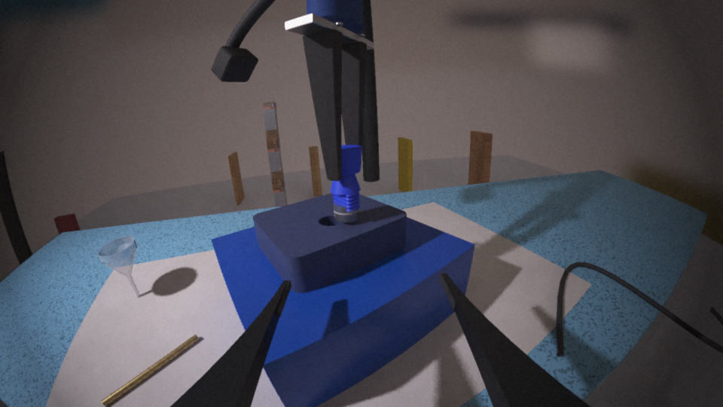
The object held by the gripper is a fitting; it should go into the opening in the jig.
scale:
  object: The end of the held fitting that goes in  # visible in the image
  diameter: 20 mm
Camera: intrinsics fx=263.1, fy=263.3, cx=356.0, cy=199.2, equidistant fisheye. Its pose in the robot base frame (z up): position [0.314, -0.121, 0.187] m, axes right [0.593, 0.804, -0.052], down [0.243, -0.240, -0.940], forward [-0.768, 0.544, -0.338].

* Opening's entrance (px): (331, 220)
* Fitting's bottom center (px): (347, 217)
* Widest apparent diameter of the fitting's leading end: 24 px
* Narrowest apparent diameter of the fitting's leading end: 10 px
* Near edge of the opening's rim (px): (331, 225)
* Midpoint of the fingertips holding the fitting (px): (345, 174)
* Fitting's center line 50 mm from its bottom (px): (343, 154)
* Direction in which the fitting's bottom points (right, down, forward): [0.05, 0.94, 0.34]
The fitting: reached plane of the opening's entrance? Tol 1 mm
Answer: No
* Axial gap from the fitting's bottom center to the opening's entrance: 3.6 mm
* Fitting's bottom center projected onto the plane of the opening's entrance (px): (347, 221)
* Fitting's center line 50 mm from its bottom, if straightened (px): (343, 154)
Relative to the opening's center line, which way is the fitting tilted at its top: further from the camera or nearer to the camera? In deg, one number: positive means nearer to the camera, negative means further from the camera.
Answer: 0
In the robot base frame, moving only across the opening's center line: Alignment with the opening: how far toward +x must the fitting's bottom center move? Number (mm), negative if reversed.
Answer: -11.3
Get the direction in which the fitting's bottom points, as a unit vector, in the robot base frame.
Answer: [0.00, 0.00, -1.00]
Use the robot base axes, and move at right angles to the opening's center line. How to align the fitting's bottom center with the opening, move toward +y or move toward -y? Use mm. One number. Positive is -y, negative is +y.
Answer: 7.8
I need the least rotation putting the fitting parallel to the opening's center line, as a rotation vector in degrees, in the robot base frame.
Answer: [0, 0, 0]
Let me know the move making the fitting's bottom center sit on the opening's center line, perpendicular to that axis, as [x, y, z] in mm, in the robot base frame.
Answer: [-11.3, -7.8, 0.0]
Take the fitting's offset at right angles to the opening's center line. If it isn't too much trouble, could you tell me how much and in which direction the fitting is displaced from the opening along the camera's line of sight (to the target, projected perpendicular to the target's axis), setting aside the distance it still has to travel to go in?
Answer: 5.7 mm toward the camera
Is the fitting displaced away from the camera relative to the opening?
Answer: No
